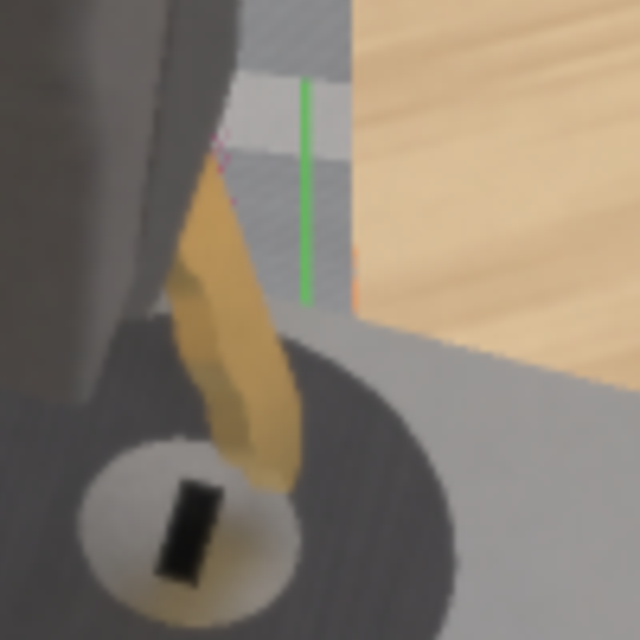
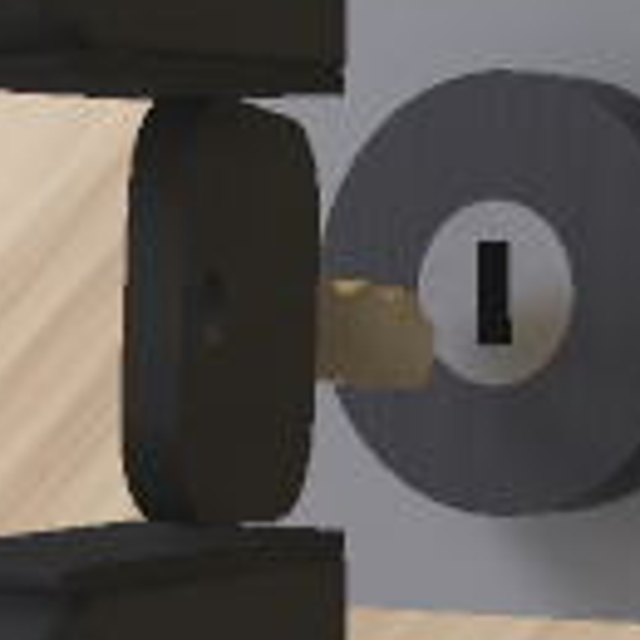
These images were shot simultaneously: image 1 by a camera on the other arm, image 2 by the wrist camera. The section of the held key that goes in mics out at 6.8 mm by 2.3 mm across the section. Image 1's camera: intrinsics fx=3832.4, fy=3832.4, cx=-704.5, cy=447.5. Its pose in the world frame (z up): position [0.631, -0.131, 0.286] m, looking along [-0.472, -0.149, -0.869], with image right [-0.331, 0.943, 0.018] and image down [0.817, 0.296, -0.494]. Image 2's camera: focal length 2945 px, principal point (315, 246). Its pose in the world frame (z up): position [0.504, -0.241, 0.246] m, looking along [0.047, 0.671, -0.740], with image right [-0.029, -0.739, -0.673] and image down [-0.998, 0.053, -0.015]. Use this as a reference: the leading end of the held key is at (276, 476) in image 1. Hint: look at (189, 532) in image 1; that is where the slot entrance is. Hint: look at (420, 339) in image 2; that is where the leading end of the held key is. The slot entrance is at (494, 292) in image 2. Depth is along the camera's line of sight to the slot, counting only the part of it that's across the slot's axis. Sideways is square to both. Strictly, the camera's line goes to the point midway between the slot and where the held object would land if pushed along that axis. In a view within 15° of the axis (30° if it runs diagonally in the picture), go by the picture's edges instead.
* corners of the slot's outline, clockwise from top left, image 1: (181, 476), (226, 488), (196, 588), (151, 576)
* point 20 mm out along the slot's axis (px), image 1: (237, 348)
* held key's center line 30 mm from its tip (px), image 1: (163, 168)
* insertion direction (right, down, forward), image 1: [0.07, 0.52, 0.85]
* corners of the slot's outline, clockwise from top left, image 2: (477, 241), (510, 240), (511, 344), (479, 345)
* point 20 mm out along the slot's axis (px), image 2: (319, 291)
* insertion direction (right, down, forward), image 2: [0.60, 0.02, 0.80]
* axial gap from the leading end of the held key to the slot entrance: 3 mm
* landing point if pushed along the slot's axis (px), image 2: (448, 339)
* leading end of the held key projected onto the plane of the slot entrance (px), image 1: (267, 506)

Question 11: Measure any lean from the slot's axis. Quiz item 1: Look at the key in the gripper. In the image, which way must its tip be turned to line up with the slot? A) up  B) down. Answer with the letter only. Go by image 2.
A

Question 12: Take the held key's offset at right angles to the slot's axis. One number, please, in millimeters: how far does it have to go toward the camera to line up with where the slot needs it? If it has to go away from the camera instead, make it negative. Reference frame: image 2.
+4 mm

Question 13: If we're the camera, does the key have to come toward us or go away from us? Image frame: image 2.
toward us

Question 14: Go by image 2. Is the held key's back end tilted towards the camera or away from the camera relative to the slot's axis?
towards

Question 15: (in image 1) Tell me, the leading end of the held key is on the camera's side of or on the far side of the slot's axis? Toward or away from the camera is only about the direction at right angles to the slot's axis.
far side
